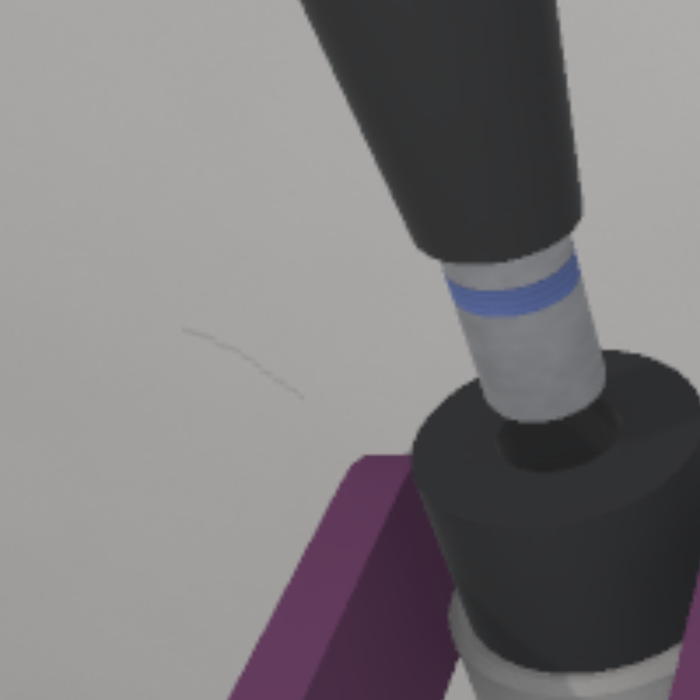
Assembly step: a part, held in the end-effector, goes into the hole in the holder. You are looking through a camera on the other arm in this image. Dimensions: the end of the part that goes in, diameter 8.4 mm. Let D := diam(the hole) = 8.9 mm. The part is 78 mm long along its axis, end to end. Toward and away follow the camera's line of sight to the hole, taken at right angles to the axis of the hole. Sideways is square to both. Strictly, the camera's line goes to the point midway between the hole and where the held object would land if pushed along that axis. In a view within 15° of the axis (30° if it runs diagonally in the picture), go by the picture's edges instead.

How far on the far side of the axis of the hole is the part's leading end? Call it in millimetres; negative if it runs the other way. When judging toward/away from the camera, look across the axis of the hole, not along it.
0.1
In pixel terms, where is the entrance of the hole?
(559, 432)
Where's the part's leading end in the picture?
(547, 387)
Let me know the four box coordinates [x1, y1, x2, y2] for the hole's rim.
[496, 395, 621, 471]
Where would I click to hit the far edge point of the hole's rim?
(549, 398)
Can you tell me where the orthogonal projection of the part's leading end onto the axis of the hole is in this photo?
(546, 388)
